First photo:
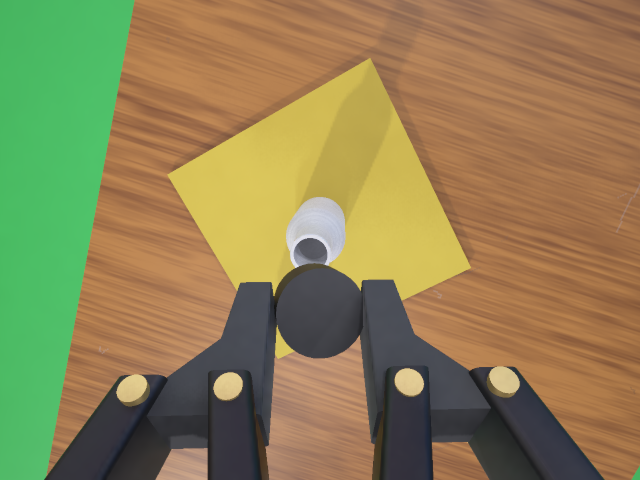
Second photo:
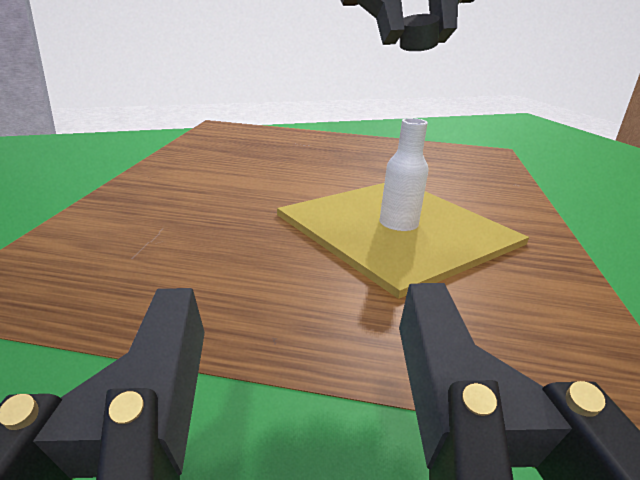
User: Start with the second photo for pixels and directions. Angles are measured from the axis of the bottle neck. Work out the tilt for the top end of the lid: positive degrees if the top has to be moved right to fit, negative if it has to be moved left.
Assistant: +8°
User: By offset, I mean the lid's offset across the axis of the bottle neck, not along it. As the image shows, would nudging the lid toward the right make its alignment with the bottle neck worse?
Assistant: No
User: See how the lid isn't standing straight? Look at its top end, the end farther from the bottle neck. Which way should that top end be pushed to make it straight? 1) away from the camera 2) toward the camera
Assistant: 1
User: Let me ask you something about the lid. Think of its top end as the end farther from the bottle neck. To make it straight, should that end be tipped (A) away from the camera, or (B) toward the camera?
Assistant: A
